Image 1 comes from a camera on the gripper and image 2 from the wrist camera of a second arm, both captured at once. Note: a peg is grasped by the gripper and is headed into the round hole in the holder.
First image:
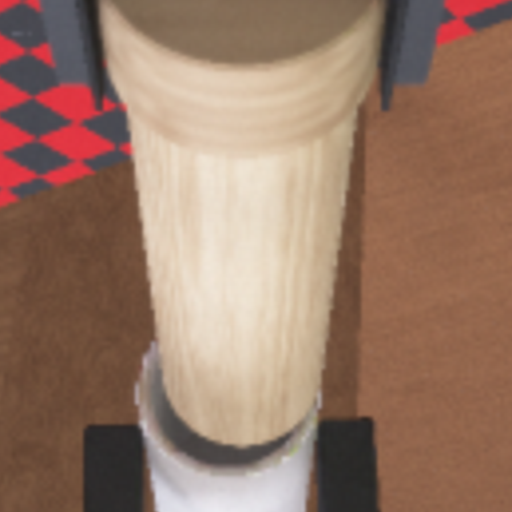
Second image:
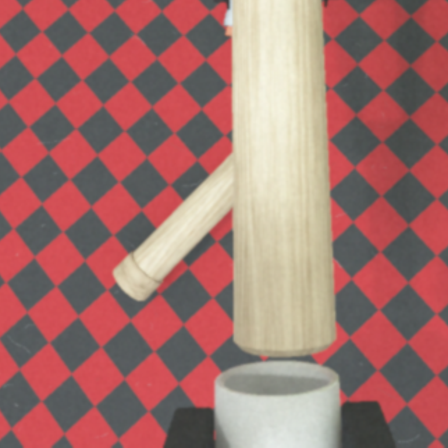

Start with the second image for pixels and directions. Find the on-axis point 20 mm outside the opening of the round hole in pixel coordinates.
[275, 300]

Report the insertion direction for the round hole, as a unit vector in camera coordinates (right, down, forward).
[0.02, 0.98, -0.20]

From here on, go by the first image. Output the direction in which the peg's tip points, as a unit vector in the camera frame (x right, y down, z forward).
[0.00, 0.54, 0.84]

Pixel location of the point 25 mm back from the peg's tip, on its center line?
[242, 316]

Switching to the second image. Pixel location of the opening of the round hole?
[277, 376]

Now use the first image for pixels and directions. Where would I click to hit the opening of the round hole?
[228, 387]

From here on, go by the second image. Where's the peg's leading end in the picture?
[285, 345]

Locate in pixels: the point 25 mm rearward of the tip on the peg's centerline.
[282, 252]

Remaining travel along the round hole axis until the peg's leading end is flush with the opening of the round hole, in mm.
8.0 mm

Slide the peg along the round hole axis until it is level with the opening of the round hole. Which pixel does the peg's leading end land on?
[286, 376]

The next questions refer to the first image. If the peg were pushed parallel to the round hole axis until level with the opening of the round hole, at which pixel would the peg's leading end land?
[242, 387]

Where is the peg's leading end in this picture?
[242, 371]

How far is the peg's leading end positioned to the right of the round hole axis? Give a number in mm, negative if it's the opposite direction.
+2.5
